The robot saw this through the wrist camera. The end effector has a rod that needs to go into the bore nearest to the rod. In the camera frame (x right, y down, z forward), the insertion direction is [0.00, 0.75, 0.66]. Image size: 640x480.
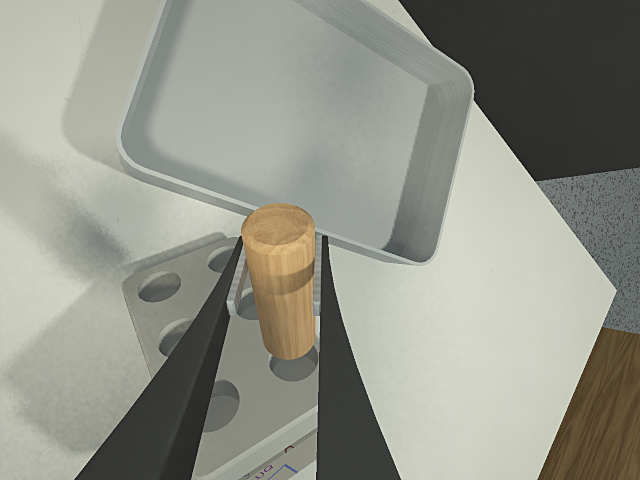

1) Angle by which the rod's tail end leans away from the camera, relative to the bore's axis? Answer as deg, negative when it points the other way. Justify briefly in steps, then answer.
If it were straight, the rod would be seen about 35° from end-on
It's seen about 30° from end-on
Its tail end leans 35 - 30 = 5° toward the camera, so its tip points away from the camera
=> -5

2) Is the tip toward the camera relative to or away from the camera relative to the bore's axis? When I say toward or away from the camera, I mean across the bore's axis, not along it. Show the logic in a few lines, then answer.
Tip at (289, 337), bore at (293, 358)
Gap along the axis ≈ 19.4 mm
Pushed straight in, it lands at (291, 361)
Its miss has a component of 3.0 px toward the camera
Scale that way ≈ 1.89 px/mm
Offset = 3.0 / 1.89 = 1.6 mm
=> toward

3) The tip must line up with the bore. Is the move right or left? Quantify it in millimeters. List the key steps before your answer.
Tip at (289, 337), bore at (293, 358)
Gap along the axis ≈ 19.4 mm
Pushed straight in, it lands at (291, 361)
Its miss has a component of 2.1 px left
Scale that way ≈ 2.13 px/mm
Offset = 2.1 / 2.13 = 1.0 mm
=> right, 1.0 mm
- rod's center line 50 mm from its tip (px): (281, 262)
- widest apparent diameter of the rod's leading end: 43 px
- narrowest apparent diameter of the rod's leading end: 38 px
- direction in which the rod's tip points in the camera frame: [-0.01, 0.69, 0.72]
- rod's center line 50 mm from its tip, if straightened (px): (281, 253)
